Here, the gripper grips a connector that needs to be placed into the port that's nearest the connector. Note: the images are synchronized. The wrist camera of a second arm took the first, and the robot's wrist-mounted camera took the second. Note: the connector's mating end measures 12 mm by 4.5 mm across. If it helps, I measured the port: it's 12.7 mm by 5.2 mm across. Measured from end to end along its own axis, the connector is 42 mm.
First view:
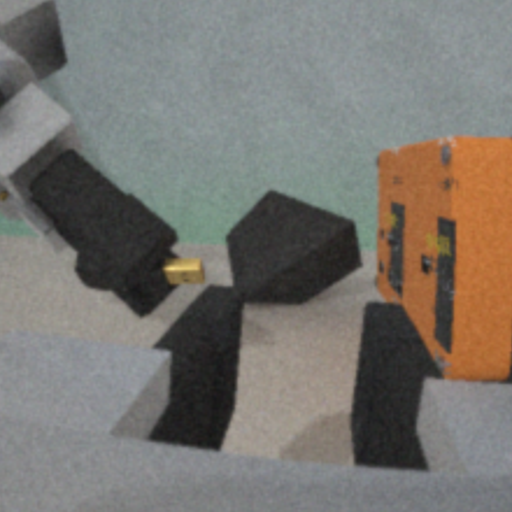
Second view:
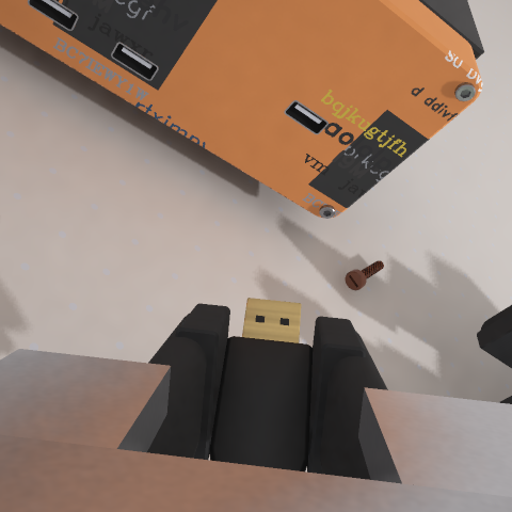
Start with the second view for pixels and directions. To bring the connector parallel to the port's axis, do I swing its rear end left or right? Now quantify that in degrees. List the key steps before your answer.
Tip at (273, 305)
30 mm back along its center line: (261, 430)
If it were straight, that would be at (261, 430)
The difference has a component of 0.0 px right
At about 5.29 px/mm, that's 0.0 / 5.29 = 0.0 mm
Its rear end leans asin(0.0 / 30) = 0° that way
Final answer: 0°
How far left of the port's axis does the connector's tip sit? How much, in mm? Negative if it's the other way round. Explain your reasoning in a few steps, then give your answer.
Tip at (273, 305), port at (306, 117)
Gap along the axis ≈ 73.6 mm
Pushed straight in, it lands at (292, 118)
Its miss has a component of 13.6 px left
Scale that way ≈ 3.25 px/mm
Offset = 13.6 / 3.25 = 4.2 mm
Final answer: 4.2
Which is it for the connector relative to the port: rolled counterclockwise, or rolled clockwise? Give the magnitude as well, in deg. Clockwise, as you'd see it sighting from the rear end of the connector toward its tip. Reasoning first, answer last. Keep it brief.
Across its tip, its midline runs from (247, 303) to (300, 308)
Matched to the port, that would run from (251, 294) to (295, 316)
So it's rolled about 33° counterclockwise
Final answer: Counterclockwise, 33°
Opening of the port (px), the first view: (425, 264)
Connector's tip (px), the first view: (202, 271)
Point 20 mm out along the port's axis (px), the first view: (365, 264)
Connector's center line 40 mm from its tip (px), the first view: (87, 270)
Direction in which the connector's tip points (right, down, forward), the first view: [1.00, 0.00, -0.02]
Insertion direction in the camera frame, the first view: [1.00, 0.00, -0.02]
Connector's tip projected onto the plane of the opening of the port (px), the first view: (423, 271)
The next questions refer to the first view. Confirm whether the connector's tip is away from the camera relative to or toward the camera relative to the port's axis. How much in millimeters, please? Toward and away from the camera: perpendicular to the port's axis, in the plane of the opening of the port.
Away, 3.6 mm
